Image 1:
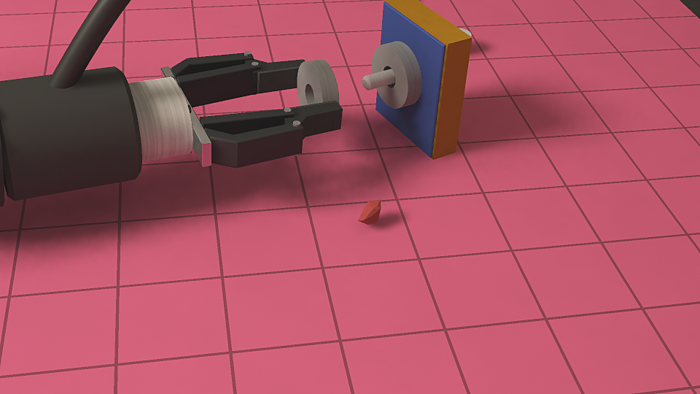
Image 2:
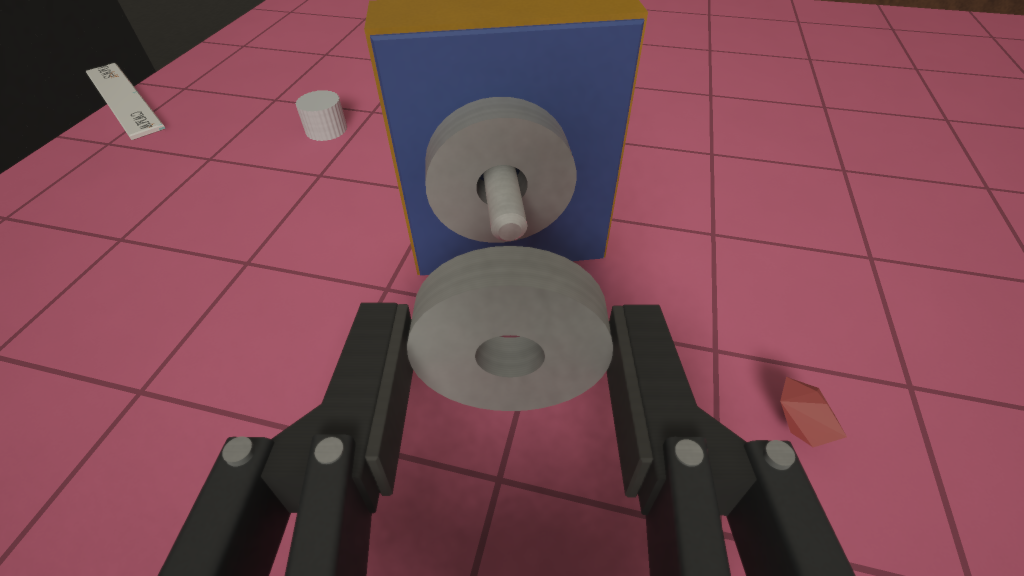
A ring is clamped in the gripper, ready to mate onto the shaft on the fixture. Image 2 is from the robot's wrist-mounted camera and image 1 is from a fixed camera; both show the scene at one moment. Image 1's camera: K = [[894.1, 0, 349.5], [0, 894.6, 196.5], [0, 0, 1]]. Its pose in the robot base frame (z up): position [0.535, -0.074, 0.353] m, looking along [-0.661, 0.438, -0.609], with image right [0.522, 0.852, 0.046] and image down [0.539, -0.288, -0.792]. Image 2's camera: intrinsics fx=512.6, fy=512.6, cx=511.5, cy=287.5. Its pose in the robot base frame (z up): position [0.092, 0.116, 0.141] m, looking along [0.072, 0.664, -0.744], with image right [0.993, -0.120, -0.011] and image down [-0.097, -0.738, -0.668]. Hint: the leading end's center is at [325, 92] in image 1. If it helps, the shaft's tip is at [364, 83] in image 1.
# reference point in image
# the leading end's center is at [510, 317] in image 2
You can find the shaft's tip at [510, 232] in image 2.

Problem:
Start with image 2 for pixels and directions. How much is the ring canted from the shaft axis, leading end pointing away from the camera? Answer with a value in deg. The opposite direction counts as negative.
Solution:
3
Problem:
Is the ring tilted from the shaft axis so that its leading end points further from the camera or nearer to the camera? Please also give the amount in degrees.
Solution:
3° further
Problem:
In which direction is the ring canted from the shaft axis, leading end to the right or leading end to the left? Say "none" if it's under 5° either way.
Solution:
right
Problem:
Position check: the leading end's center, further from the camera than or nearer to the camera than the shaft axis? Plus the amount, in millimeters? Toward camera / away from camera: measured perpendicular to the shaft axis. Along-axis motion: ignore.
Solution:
1 mm further
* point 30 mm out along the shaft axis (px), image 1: [325, 94]
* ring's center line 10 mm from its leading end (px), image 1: [311, 95]
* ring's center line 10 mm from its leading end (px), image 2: [510, 351]
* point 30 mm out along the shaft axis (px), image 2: [525, 318]
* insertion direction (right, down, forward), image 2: [-0.12, -0.74, 0.66]
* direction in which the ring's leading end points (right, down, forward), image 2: [0.00, -0.72, 0.70]
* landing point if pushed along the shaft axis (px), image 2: [498, 236]
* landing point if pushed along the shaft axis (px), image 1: [361, 83]
